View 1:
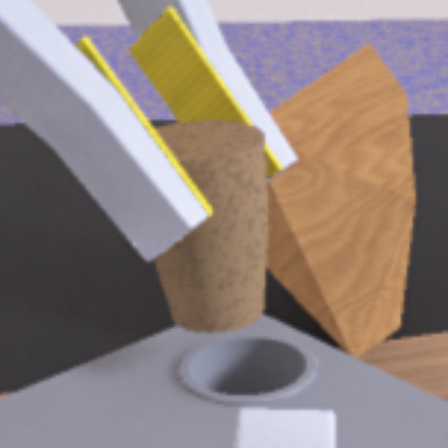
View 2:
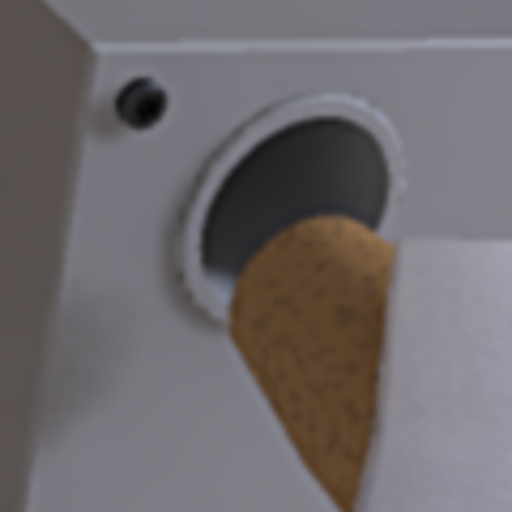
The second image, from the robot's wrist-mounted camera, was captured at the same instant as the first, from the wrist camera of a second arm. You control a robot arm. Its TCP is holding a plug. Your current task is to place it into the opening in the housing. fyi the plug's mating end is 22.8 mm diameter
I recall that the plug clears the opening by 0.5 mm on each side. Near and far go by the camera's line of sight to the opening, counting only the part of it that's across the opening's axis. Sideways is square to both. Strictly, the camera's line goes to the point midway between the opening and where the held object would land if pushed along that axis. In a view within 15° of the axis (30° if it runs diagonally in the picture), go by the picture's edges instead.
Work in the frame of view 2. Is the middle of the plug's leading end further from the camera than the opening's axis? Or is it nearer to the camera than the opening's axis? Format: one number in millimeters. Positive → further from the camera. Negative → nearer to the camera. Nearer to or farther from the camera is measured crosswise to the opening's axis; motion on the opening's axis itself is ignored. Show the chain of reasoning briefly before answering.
View 2: leading end at [305, 293], opening at [298, 218]
View 1: leading end at [218, 312], opening at [248, 365]
Let g be the gap along the axis, d the offset away from view 2's camera, and s the offset downward in view 2
s ≈ 5.1 mm
In view 2 it looks 5.5 mm out along the axis: 0.73 g + 0.68 d - 0.01 s = 5.5
In view 1 it looks 10.7 mm out along the axis: 0.87 g - 0.49 d = 10.7
Solving: g = 10.5 mm, d = -3.1 mm
=> -3.1

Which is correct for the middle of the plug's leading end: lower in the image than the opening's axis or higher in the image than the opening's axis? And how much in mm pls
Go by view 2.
lower, 5.1 mm
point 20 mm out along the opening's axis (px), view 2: [409, 319]
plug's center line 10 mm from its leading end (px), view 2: [359, 349]
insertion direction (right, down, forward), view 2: [-0.64, -0.57, 0.52]
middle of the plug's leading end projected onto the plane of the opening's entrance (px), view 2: [249, 240]
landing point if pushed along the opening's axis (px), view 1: [222, 359]

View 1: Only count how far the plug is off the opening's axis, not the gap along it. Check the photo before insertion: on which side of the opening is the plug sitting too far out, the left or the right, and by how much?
The left, 5.1 mm

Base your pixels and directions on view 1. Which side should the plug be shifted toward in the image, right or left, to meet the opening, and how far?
Right, 5.1 mm
